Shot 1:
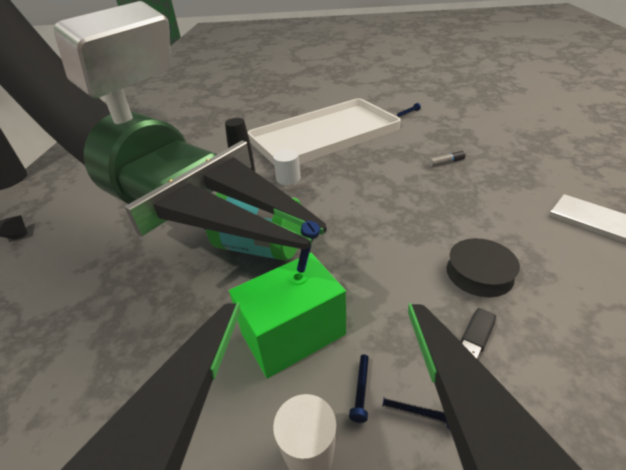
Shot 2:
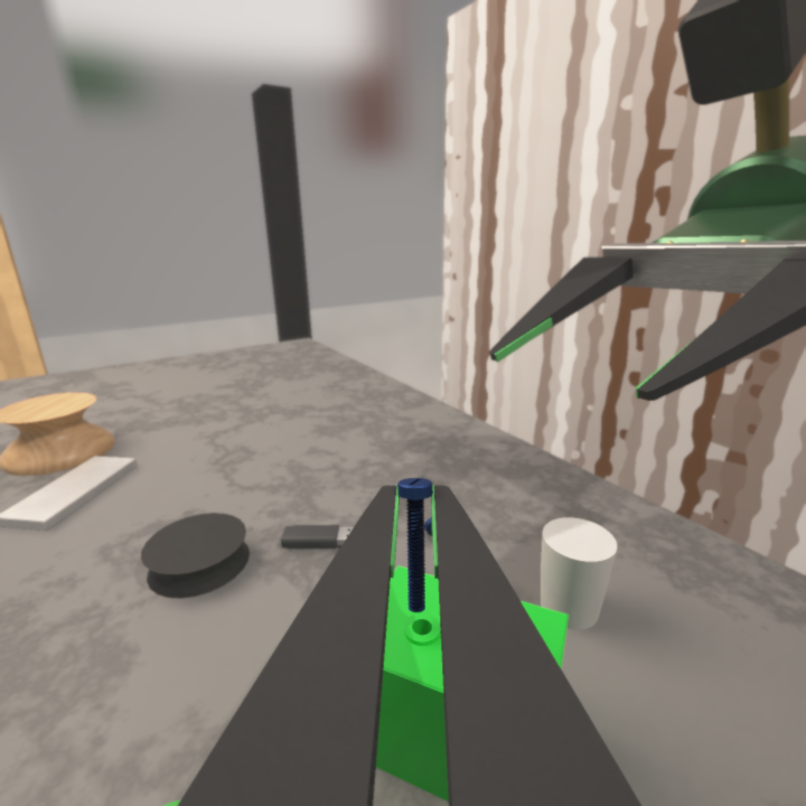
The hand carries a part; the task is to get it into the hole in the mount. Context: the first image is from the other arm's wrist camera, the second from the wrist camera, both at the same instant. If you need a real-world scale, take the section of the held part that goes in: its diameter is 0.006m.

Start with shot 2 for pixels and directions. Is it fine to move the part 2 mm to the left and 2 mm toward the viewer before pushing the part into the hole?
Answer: No. That move goes the wrong way. Tilt the part's rear end 15 degrees toward the viewer, pivoting on its tip. Shift the part 2 mm to the right and 2 mm toward the viewer. Then push it straight in.
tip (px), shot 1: [300, 269]
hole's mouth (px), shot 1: [298, 276]
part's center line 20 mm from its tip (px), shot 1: [305, 251]
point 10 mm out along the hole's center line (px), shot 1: [296, 266]
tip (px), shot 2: [416, 608]
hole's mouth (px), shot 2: [422, 626]
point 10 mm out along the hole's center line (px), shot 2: [422, 603]
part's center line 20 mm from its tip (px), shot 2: [416, 550]
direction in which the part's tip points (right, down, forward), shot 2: [0.01, 1.00, 0.09]
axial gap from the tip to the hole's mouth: 6 mm
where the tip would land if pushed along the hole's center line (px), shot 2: [416, 623]
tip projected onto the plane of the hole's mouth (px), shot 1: [301, 276]
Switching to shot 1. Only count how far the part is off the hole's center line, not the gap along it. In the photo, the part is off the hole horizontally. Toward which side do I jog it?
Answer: The left side
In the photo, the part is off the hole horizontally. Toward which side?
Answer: The right side
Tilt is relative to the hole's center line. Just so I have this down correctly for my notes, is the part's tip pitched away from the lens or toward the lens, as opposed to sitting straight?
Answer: Away
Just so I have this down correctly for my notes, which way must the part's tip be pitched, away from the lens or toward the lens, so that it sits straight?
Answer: Toward
